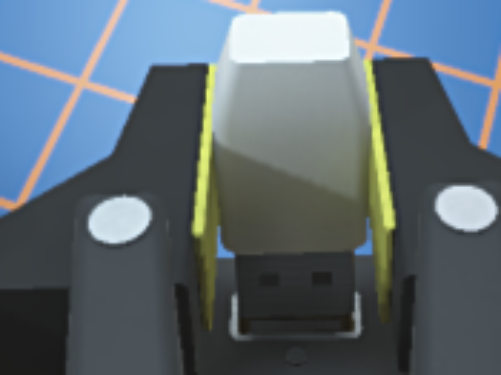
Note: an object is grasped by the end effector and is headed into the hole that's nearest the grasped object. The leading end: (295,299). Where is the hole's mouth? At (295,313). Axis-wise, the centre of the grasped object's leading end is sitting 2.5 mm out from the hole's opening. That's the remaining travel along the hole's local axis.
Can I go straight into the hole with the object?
Yes. It's lined up and straight, so slide it straight in.
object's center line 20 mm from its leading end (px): (292,155)
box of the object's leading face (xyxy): [238, 279, 354, 319]
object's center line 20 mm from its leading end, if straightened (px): (296,157)
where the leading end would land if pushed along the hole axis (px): (295,314)
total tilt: 1.6°
